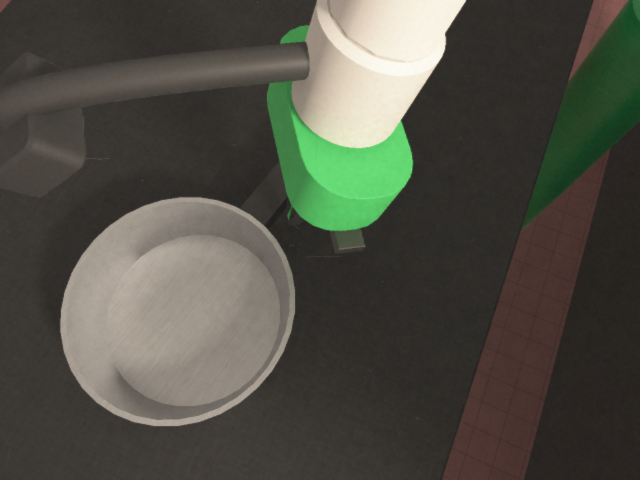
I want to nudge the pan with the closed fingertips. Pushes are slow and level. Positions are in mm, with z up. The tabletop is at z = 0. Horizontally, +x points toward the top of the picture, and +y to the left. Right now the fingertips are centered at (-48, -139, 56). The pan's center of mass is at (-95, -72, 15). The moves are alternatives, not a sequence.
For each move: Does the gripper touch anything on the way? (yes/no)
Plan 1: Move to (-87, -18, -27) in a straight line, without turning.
yes
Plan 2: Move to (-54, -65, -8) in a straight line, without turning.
yes
